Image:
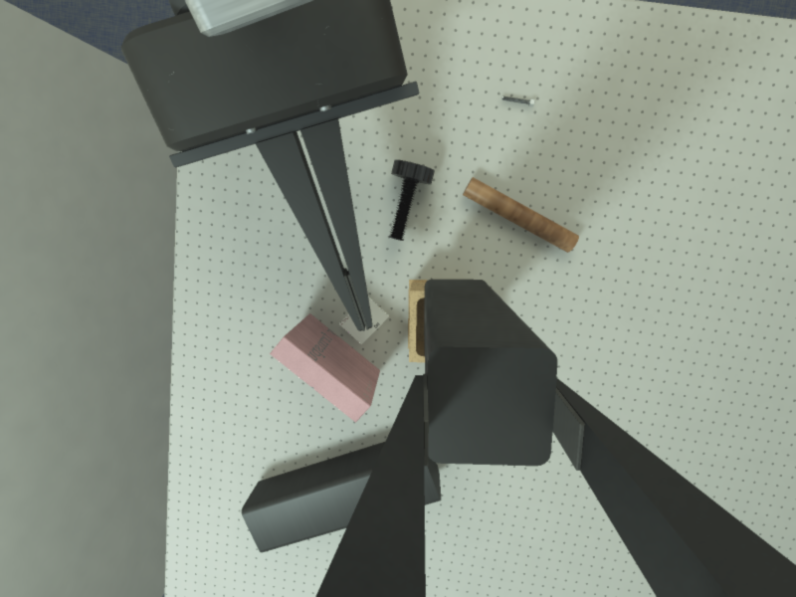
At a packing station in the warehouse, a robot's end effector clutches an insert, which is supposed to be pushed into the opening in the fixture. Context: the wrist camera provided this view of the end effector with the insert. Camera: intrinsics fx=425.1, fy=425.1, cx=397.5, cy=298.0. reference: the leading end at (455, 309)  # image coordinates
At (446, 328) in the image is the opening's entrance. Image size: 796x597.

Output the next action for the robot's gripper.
Shift the insert 5.1 mm to the left and 13.7 mm toward the bottom of the picture. Then push it straight in.
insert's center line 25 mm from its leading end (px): (458, 318)
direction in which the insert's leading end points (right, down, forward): [0.05, -0.19, 0.98]
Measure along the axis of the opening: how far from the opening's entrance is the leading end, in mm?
Unclear at this size: about 0 to 18 mm. A closer look would help.
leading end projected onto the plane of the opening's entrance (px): (454, 308)
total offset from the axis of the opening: 14.6 mm
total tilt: 0°
